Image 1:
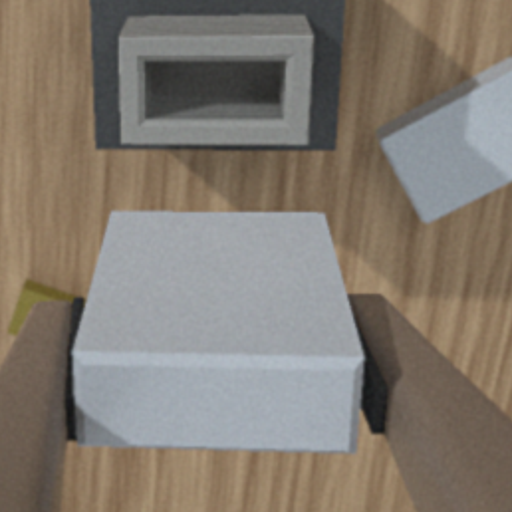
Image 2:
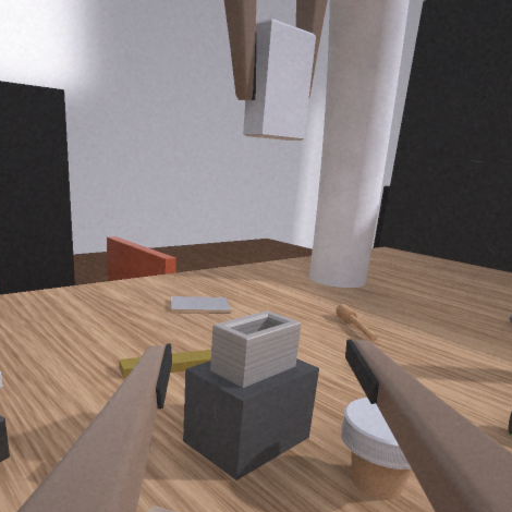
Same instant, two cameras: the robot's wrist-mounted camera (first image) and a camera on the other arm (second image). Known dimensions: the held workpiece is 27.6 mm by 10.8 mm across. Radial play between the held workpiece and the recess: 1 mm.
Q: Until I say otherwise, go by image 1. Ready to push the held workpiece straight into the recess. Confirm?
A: Not yet. Move the held workpiece 0.8 mm to the left. Then guide it straight in.
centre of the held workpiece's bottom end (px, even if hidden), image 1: x=216, y=247
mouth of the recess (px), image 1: x=214, y=92
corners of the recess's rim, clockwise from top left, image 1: x=143, y=62, x=286, y=61, x=284, y=121, x=144, y=121
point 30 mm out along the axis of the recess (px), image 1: x=213, y=132
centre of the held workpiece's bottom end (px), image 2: x=274, y=138
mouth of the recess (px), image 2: x=258, y=323
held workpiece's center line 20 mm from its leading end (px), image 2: x=279, y=86
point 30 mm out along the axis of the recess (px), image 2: x=263, y=264
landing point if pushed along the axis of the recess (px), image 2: x=257, y=323
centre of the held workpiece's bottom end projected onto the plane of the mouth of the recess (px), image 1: x=218, y=91
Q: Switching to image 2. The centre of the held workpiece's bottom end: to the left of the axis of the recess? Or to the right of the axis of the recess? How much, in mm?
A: 0.4 mm left
